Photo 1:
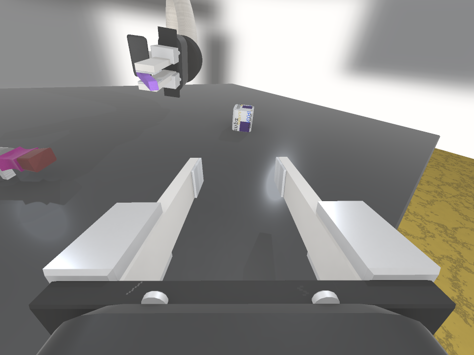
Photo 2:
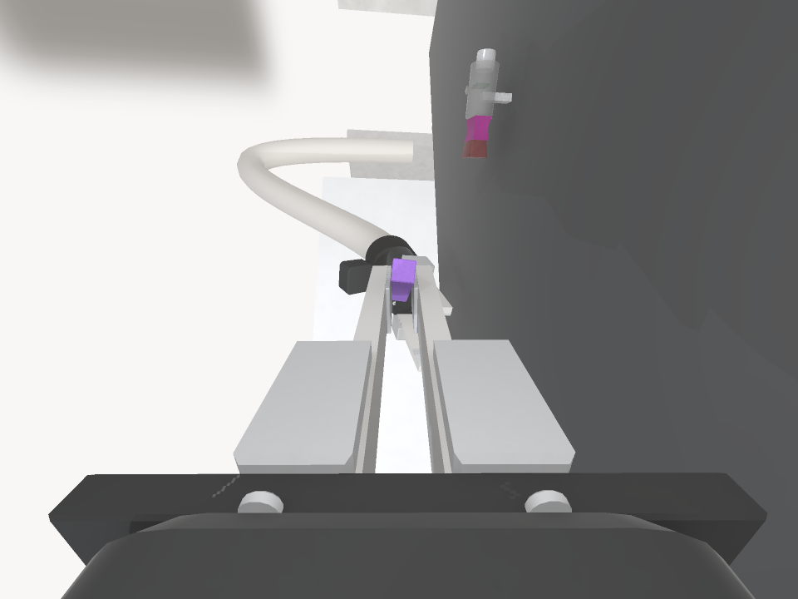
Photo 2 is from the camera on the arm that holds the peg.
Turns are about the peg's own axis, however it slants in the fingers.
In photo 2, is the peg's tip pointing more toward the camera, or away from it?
away
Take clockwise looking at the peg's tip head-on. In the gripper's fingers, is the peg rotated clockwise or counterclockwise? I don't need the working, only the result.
counterclockwise
